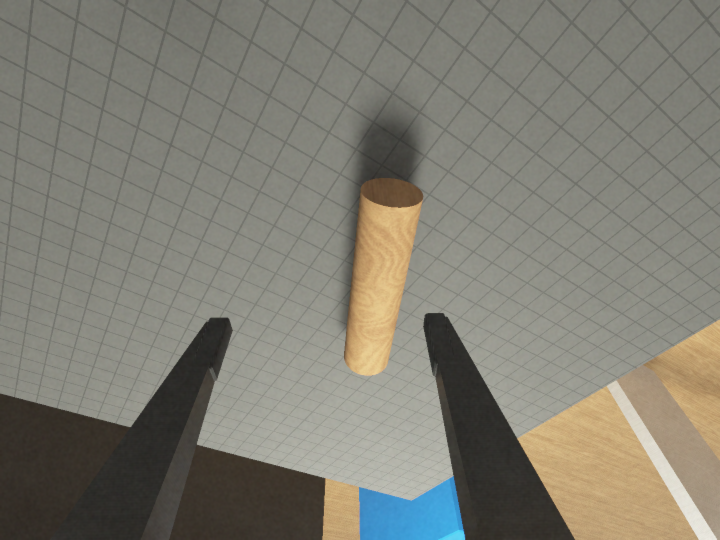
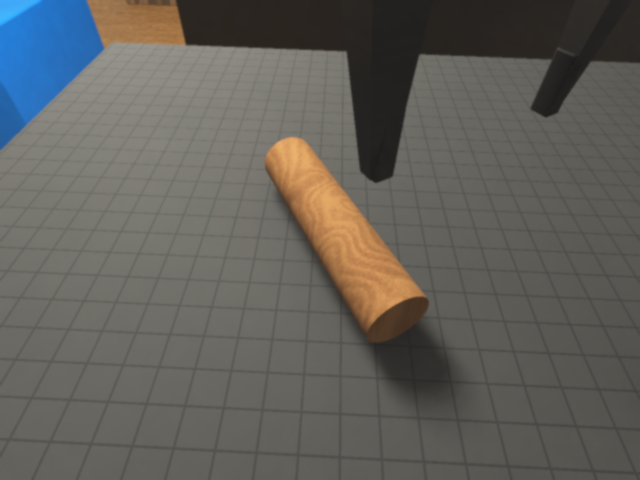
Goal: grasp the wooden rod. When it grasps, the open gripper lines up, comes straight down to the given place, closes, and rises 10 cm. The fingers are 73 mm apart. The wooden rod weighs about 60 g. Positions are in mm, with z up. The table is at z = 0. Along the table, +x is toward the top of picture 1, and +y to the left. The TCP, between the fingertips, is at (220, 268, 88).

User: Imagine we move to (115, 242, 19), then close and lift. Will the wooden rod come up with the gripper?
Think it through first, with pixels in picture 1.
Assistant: Open fingertips: (325, 357) and (431, 354)
Their height above the table: 19 mm
Way in: clear.
The fingers overlap it by 13 mm from their tips.
Width at the pads: 30 mm
Once gripped, the pads press on it about 15° from head-on.
Weight: about 60 g
Center of mass: (376, 288), 60 mm horizontally from the middle of where it's gripped
The pads can hold that.
Answer: Yes.

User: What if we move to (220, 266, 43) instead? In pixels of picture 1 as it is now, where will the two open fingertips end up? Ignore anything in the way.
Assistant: (258, 253) and (413, 250)

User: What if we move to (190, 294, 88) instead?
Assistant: (183, 373) and (355, 370)

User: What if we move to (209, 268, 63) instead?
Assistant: (249, 300) and (413, 296)

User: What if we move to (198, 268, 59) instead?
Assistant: (255, 312) and (409, 309)

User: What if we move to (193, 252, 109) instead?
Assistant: (274, 413) and (465, 409)

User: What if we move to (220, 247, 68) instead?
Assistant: (293, 288) and (467, 285)

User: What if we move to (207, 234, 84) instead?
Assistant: (324, 339) and (501, 335)
